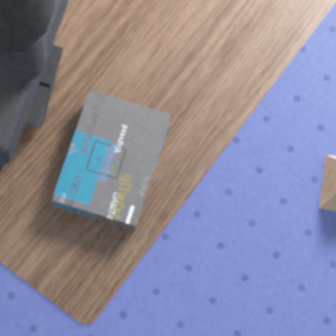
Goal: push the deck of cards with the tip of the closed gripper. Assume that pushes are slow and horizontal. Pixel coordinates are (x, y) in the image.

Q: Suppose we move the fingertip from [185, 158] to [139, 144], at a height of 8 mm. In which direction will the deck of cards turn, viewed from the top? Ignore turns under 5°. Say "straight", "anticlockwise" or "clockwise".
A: anticlockwise
